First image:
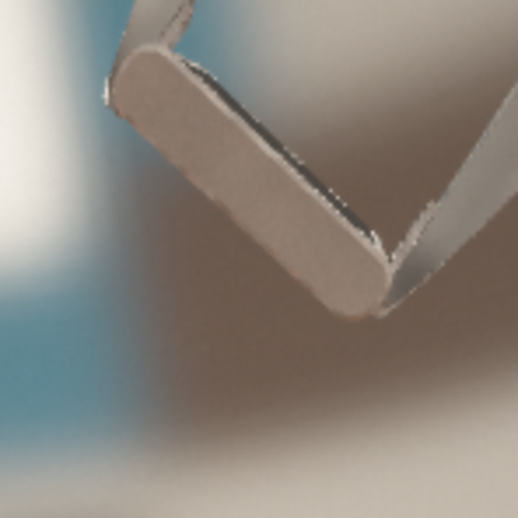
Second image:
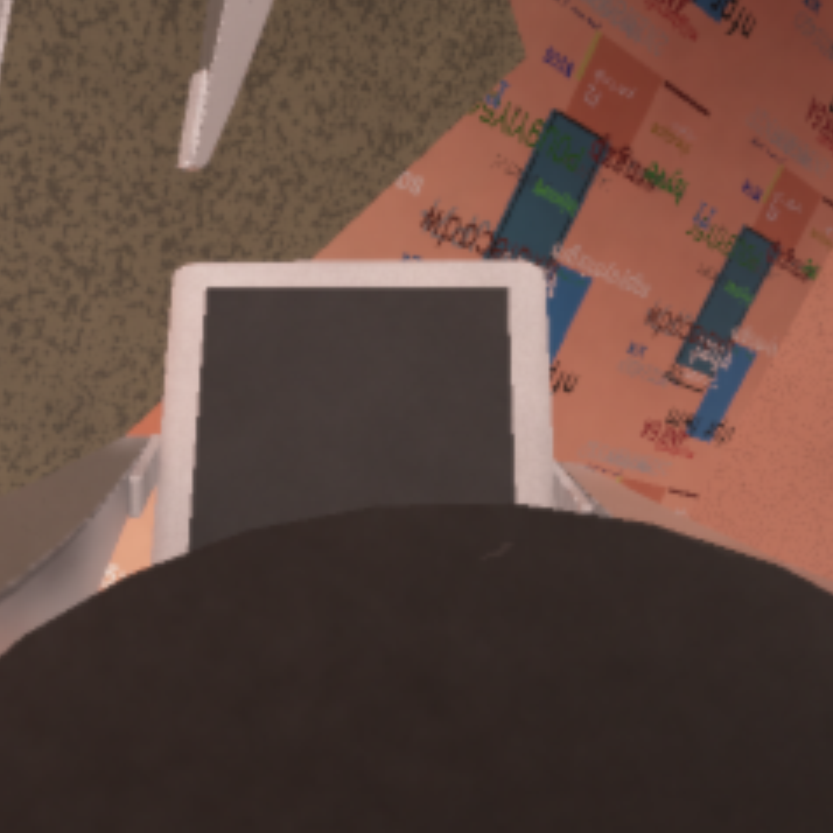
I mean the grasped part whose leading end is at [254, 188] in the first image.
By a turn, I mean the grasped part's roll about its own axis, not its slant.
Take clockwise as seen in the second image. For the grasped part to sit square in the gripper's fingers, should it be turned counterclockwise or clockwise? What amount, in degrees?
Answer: clockwise, 5°
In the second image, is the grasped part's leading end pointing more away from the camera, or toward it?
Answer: away
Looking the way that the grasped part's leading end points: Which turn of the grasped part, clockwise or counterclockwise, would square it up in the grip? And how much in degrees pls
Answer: clockwise, 5°
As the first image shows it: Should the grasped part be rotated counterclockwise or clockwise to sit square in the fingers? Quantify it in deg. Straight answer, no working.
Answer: counterclockwise, 5°
